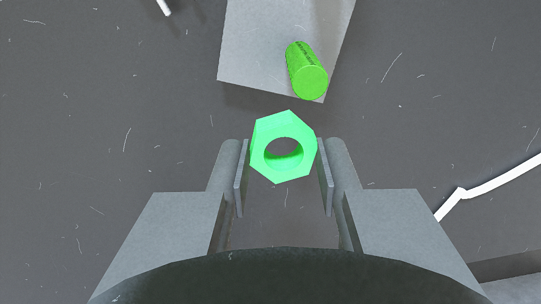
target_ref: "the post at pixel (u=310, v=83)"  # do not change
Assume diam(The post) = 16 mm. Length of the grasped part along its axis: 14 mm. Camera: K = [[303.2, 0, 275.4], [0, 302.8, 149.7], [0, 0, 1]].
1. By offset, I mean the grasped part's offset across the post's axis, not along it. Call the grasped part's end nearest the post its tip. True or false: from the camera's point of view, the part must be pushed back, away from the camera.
False
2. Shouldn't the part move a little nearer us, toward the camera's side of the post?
Yes
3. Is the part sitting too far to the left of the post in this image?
Yes
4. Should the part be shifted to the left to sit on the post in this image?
No
